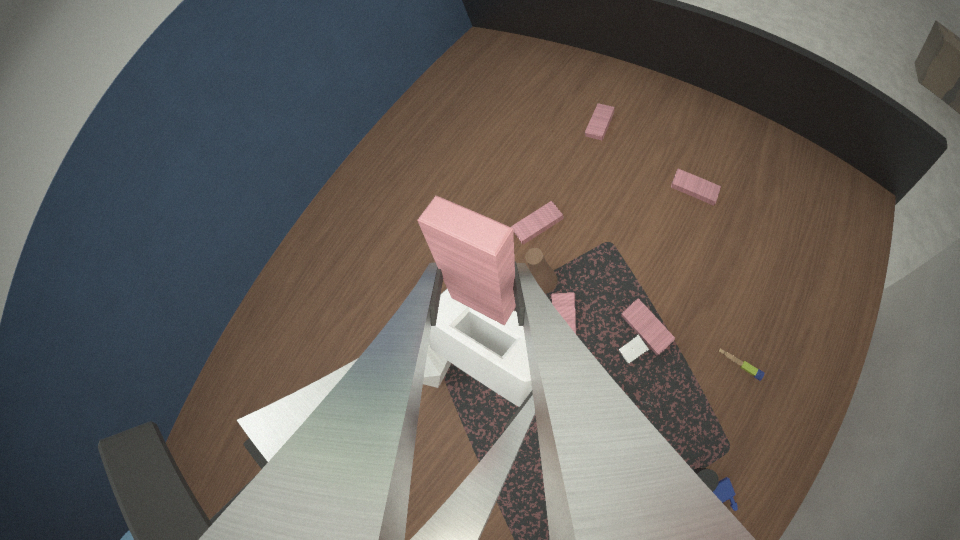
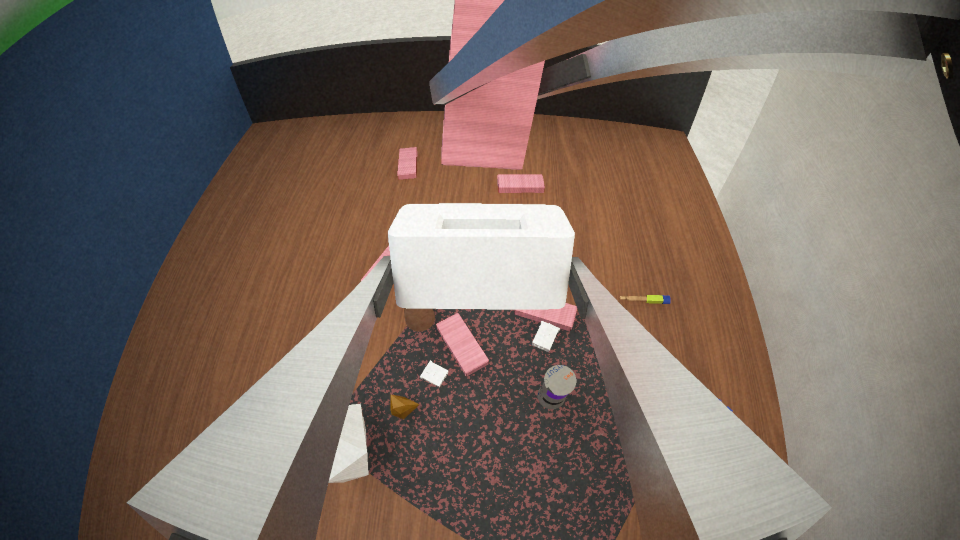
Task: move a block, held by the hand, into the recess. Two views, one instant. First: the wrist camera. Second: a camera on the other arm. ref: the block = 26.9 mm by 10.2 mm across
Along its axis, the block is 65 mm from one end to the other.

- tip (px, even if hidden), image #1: [483, 302]
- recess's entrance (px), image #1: [485, 331]
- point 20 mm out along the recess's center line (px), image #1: [484, 306]
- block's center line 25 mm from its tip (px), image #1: [477, 279]
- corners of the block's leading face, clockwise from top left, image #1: [464, 282], [513, 307], [503, 323], [454, 298]
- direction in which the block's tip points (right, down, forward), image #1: [0.10, 0.43, 0.90]
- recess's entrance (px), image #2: [481, 220]
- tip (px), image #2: [480, 160]
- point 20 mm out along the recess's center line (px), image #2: [481, 166]
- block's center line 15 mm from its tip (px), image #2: [486, 121]
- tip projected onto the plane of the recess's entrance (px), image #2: [480, 220]
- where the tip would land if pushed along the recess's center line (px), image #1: [484, 331]
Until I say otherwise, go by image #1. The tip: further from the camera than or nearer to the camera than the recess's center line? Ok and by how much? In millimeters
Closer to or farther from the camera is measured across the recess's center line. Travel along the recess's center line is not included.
further, 0.1 mm
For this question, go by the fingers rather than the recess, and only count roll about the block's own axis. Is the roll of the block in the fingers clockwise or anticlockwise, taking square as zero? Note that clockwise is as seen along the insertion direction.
clockwise
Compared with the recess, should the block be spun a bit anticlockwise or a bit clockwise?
clockwise
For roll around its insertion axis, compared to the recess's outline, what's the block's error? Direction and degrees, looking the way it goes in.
Counterclockwise 6°
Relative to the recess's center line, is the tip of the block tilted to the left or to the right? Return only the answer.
right
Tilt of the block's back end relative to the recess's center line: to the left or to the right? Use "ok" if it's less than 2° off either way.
left
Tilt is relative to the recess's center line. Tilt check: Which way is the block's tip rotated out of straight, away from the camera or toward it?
The tip is rotated 17° away from the camera.
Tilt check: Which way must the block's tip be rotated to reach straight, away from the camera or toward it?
The tip must be rotated 17° toward the camera.
